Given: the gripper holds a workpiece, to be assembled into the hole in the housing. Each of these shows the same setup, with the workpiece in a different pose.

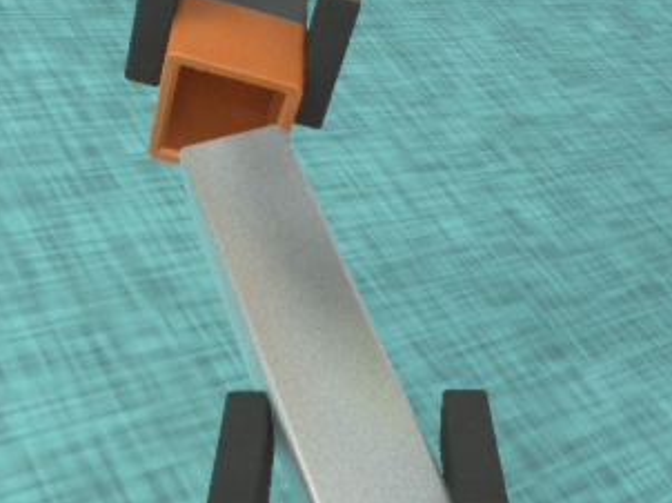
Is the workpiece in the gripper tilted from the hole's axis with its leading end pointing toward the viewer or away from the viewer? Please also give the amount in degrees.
2° toward
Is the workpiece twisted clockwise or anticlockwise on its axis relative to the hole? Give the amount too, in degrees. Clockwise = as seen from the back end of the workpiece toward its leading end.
18° anticlockwise
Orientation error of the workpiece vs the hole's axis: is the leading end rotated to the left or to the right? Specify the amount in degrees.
22° left
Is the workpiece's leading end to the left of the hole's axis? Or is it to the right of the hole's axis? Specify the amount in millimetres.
3.9 mm right
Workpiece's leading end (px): (236, 173)
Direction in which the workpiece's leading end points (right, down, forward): [-0.36, -0.80, 0.49]

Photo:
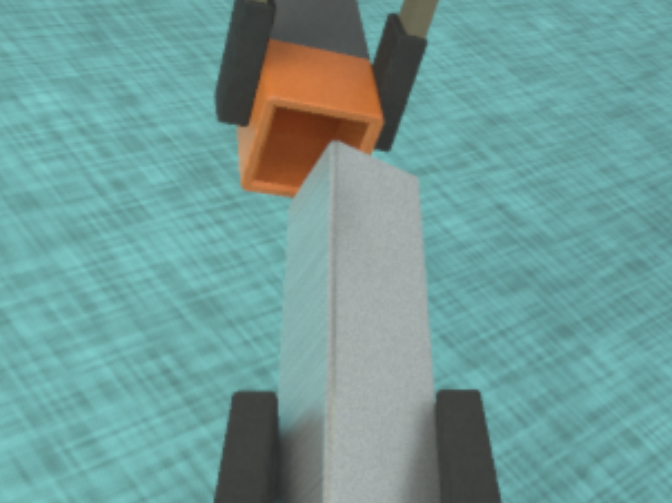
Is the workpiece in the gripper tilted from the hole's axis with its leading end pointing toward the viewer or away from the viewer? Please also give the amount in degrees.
3° away
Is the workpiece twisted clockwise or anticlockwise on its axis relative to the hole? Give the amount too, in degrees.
12° clockwise
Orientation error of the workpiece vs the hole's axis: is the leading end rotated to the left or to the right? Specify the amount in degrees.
6° right
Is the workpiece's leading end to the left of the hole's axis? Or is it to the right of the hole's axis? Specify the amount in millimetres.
7.5 mm right
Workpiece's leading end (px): (353, 194)
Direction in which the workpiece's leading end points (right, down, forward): [-0.02, -0.75, 0.66]

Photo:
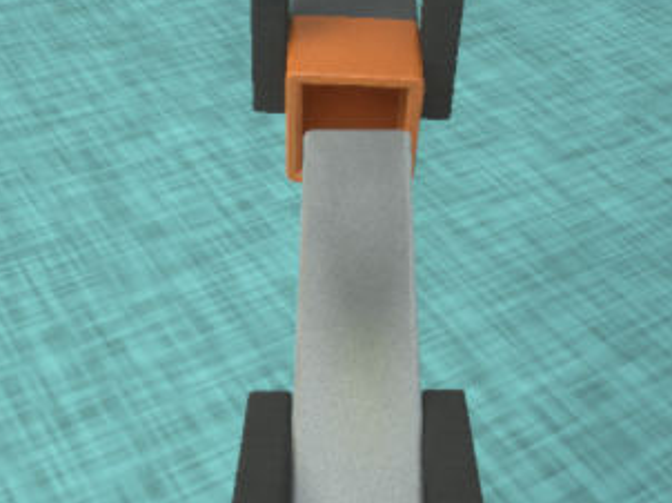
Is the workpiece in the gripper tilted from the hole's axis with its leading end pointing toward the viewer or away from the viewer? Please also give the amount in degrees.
7° toward
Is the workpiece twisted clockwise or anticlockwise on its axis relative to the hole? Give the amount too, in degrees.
3° anticlockwise
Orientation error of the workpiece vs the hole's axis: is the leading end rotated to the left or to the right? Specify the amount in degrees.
0°
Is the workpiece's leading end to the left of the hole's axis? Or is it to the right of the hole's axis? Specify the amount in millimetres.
0.9 mm right
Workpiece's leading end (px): (357, 169)
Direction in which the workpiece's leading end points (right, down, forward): [-0.01, -0.82, 0.57]

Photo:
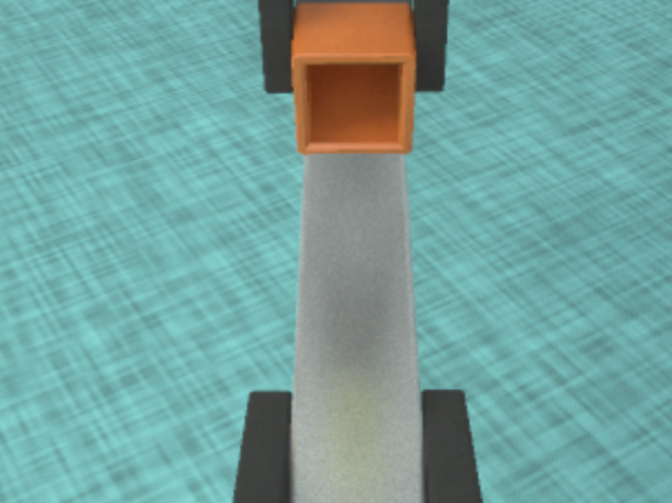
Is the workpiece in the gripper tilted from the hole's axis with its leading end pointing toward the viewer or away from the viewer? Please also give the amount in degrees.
0°
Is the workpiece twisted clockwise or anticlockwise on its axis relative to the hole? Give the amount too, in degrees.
0°
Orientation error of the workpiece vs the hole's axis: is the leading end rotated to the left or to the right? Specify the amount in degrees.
0°
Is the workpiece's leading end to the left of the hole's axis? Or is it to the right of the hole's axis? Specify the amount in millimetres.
0.0 mm
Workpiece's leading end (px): (355, 194)
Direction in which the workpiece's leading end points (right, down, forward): [-0.02, -0.75, 0.66]

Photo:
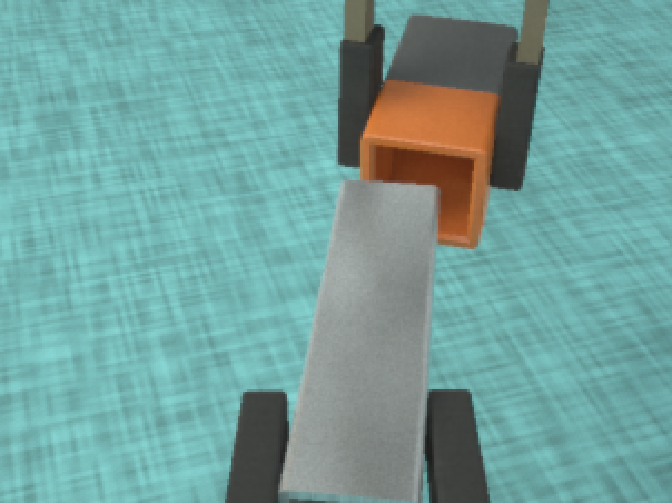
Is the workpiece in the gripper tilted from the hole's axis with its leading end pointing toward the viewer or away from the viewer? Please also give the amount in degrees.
8° away
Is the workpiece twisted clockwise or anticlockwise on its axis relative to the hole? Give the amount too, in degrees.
0°
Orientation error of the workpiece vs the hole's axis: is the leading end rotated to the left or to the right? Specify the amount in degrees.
6° left
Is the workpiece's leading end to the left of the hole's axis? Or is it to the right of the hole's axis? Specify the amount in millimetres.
4.7 mm left
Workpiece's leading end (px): (388, 224)
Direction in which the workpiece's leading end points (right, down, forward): [0.08, -0.66, 0.75]

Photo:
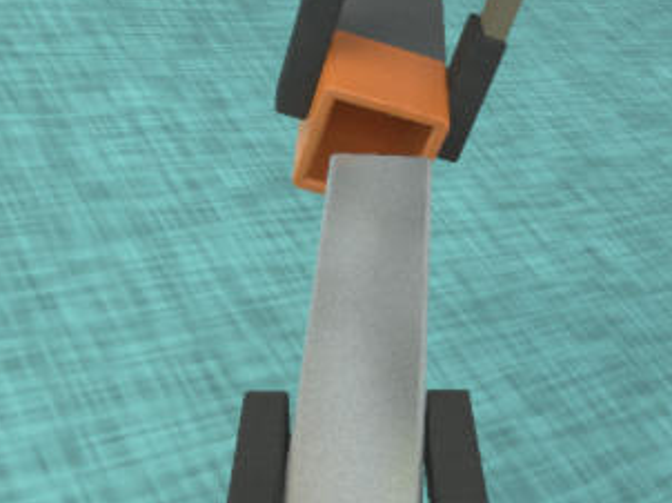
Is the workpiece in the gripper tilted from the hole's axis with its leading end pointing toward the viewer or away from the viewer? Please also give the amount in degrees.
0°
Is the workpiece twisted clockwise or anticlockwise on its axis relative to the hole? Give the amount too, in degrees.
18° anticlockwise
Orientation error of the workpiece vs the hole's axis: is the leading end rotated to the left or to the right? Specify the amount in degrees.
2° right
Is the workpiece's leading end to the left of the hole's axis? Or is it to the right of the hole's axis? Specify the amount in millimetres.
2.7 mm right
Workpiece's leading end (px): (380, 195)
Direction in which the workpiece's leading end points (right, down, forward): [0.06, -0.75, 0.66]

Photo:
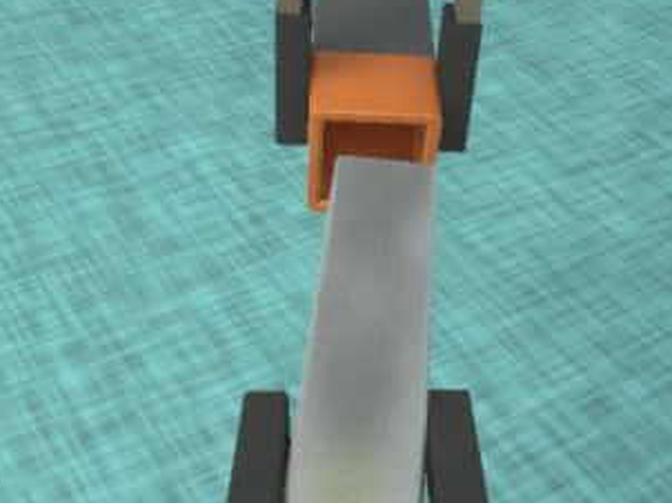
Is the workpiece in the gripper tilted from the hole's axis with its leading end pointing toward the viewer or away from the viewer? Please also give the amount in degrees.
2° away
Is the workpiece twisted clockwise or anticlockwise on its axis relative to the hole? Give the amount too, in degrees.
0°
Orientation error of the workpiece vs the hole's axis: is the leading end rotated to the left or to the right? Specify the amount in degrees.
5° right
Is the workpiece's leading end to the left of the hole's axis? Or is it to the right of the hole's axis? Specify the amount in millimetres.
2.1 mm right
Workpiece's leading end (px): (383, 200)
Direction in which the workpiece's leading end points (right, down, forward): [0.07, -0.73, 0.67]

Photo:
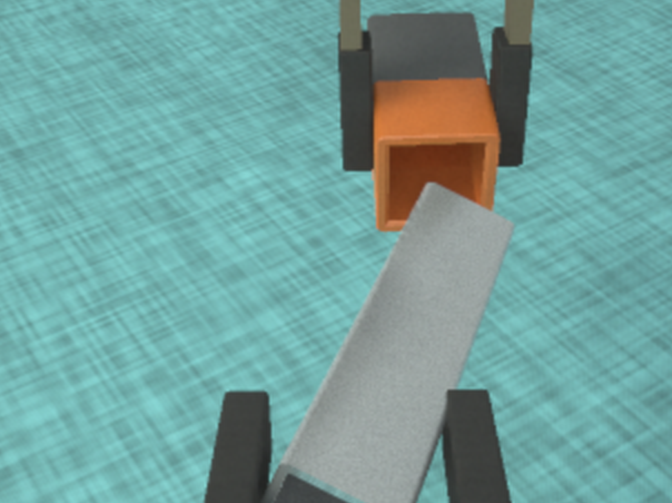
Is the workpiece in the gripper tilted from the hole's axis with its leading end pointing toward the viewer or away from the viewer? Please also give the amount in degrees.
12° away
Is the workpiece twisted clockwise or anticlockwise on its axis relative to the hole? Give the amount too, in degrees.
20° clockwise
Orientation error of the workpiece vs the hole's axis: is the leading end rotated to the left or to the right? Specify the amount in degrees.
17° right
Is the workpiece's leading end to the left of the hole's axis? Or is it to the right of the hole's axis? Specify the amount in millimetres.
2.1 mm right
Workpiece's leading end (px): (453, 239)
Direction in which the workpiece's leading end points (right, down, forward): [0.29, -0.61, 0.74]
